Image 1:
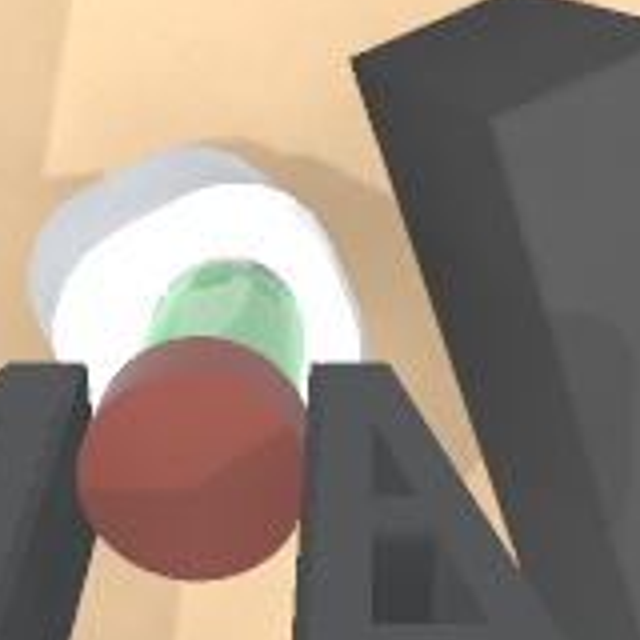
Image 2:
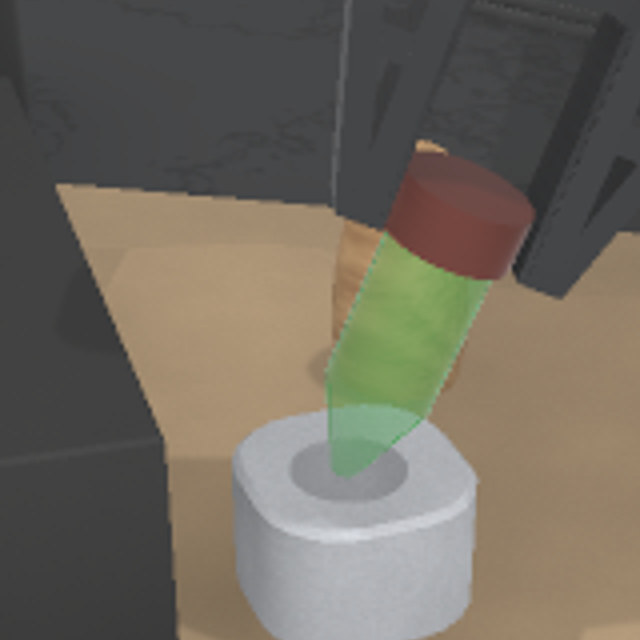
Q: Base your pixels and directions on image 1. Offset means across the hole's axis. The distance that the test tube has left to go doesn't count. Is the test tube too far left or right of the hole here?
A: right
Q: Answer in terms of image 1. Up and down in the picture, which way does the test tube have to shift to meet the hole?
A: Down
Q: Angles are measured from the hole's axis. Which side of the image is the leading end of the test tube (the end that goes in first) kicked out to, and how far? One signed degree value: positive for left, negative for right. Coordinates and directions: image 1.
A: -20°
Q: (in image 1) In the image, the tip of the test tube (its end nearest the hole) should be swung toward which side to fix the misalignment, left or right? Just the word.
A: left
